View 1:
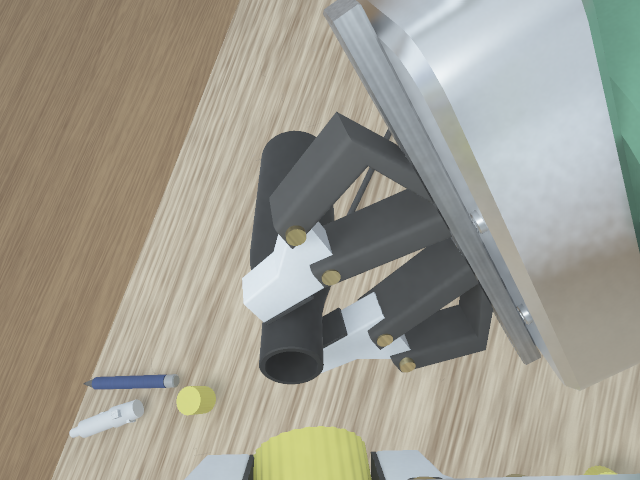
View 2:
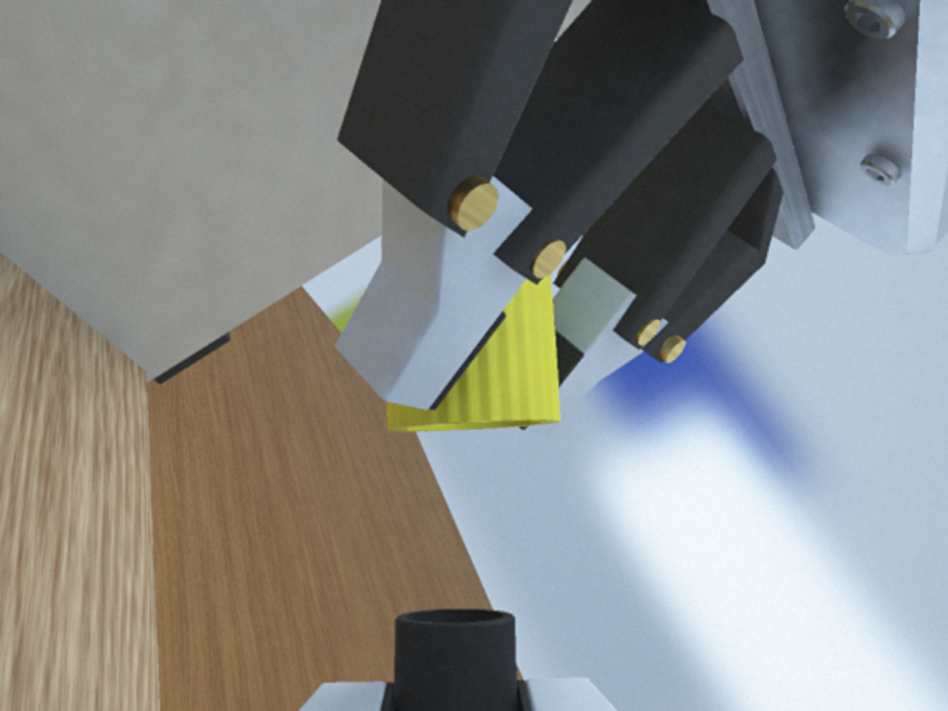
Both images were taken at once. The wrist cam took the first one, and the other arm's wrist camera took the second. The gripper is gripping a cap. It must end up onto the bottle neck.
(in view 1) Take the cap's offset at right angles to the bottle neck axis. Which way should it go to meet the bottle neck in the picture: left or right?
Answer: Left

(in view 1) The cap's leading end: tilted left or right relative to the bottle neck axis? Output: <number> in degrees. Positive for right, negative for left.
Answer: -5

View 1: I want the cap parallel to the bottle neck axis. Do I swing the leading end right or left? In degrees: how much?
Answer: 5 degrees right

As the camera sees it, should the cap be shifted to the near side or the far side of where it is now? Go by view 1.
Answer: the far side

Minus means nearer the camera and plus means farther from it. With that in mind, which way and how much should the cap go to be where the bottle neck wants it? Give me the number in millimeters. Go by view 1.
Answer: +6.0 mm
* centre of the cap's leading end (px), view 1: (309, 454)
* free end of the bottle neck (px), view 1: (291, 367)
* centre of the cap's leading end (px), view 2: (474, 426)
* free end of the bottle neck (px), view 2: (455, 615)
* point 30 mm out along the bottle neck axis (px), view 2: (453, 398)
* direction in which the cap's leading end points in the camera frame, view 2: [0.05, 0.99, -0.15]
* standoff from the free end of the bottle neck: 25.0 mm
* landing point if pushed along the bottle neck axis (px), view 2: (476, 622)
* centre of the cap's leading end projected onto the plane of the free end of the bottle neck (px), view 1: (308, 353)
